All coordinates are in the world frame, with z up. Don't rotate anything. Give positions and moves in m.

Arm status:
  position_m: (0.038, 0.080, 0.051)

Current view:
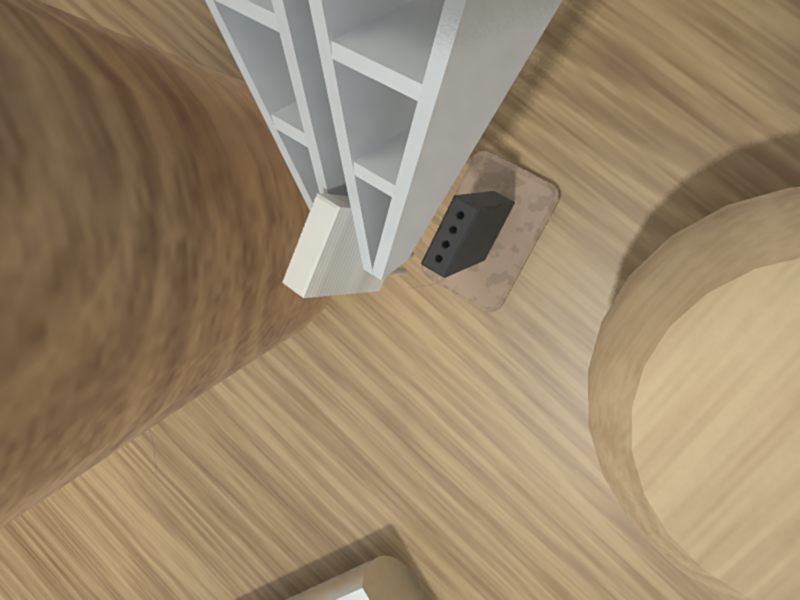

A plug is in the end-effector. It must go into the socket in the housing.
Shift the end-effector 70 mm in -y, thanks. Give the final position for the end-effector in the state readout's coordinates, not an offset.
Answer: (0.038, 0.010, 0.051)
